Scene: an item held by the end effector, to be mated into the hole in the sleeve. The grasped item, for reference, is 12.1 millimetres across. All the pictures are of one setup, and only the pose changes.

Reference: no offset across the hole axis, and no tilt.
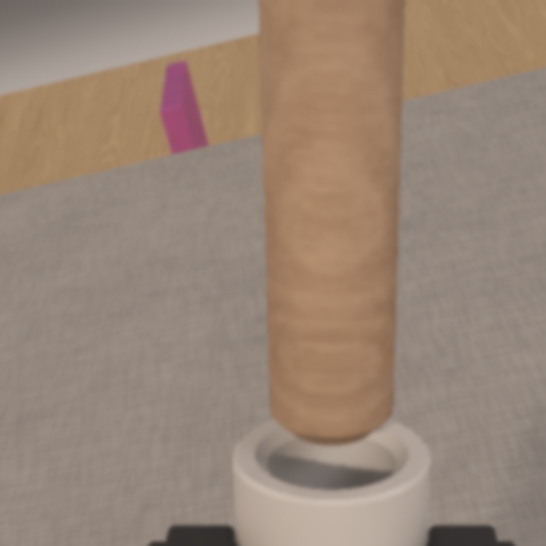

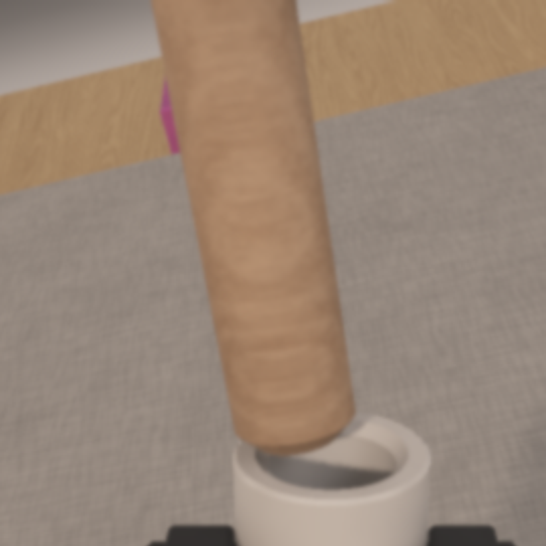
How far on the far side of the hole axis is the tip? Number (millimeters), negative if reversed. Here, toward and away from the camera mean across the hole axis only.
0.1

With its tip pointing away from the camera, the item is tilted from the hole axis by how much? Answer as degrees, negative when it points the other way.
-4

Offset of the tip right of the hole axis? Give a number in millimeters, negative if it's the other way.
-3.3
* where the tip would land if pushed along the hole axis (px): [298, 452]
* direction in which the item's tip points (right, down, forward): [0.14, 0.85, 0.50]

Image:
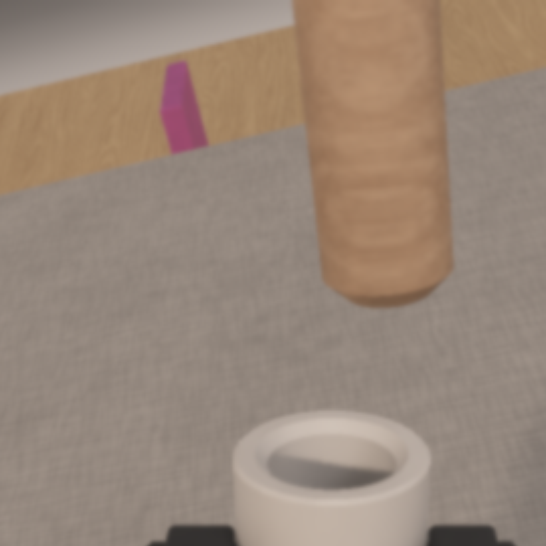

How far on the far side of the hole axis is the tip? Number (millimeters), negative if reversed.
-0.4

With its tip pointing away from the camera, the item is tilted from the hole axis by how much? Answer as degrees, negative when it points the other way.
0

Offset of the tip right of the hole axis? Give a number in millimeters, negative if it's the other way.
5.3
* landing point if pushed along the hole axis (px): [385, 454]
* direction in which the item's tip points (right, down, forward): [0.10, 0.82, 0.56]

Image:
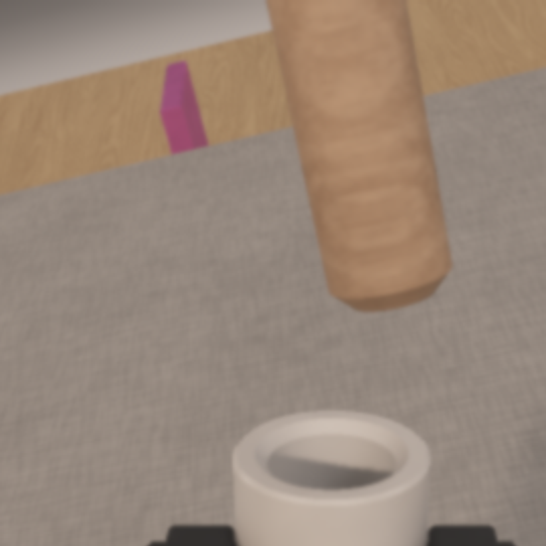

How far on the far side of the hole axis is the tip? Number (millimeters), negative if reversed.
4.5

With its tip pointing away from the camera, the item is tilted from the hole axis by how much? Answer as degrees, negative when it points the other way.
-7

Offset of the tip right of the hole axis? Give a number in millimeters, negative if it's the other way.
5.9
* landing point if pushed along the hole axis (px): [390, 432]
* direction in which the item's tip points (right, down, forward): [0.21, 0.87, 0.44]

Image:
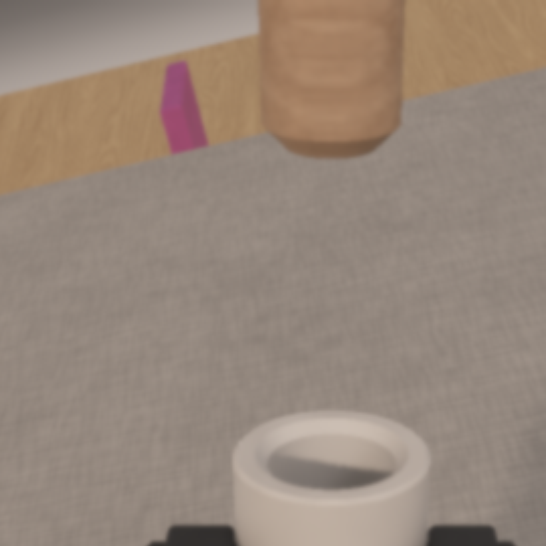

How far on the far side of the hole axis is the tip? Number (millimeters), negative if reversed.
-0.1

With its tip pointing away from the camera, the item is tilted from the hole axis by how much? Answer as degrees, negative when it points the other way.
0

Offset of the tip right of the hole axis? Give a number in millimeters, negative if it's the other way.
0.0
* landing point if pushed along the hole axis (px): [331, 453]
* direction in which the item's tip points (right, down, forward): [0.00, 0.83, 0.56]

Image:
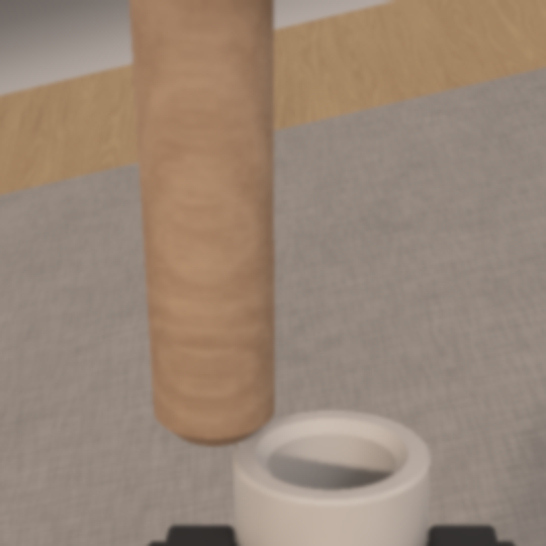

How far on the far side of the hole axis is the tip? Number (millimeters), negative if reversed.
3.8

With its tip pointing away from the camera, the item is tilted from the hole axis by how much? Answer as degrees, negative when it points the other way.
2

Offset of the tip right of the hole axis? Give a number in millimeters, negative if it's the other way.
-11.6
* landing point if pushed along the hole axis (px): [215, 437]
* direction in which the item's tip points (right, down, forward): [-0.02, 0.81, 0.58]
